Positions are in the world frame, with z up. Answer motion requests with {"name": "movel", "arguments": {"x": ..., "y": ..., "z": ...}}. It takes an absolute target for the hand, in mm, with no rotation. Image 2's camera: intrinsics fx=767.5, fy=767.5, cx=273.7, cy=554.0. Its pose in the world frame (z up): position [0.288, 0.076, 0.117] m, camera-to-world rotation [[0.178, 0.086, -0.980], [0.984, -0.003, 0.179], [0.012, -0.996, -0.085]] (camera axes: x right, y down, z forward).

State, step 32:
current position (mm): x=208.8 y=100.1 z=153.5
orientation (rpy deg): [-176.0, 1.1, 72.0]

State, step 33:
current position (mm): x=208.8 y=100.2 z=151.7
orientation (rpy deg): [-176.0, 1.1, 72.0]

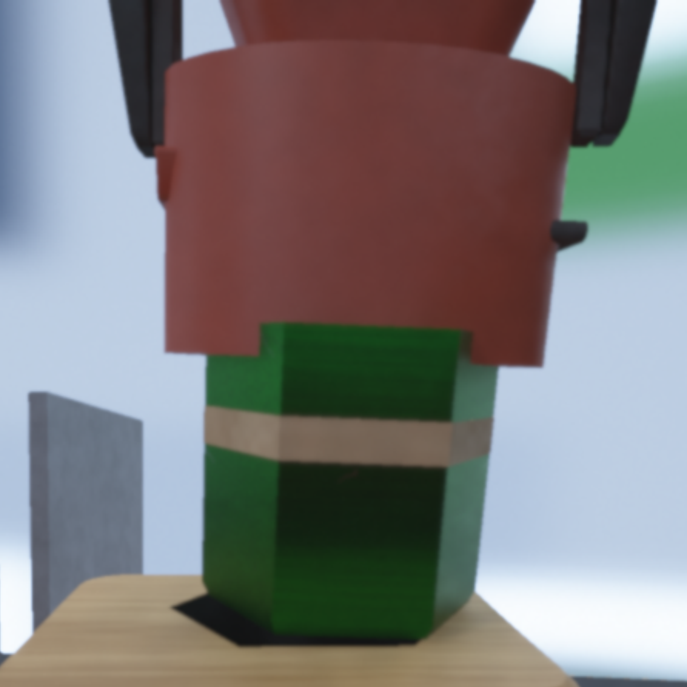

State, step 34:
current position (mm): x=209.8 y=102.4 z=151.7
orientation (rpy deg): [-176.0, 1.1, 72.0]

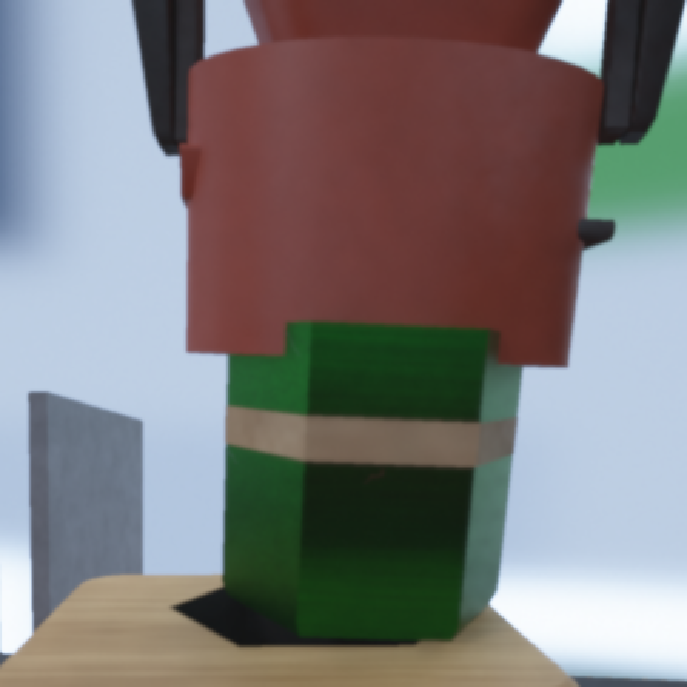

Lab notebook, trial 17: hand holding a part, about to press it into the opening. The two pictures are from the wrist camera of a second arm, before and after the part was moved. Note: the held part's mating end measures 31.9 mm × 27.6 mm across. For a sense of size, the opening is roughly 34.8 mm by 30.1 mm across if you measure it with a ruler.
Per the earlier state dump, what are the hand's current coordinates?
x=209.8 y=102.4 z=151.7
